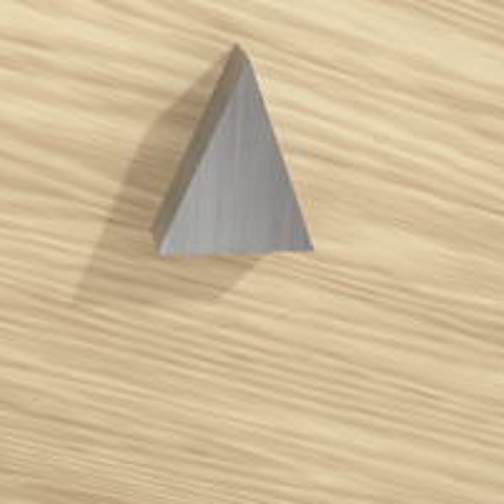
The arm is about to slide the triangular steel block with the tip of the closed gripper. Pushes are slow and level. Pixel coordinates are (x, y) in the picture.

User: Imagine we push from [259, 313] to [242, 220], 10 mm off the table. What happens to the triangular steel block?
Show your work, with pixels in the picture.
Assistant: In the picture, it goes mostly up.
The center of mass is at [233, 179].
The push's line passes through the center of mass.
Pushing up, through the center of mass, slides it with almost no turn.
Answer: It slides along with almost no turn.
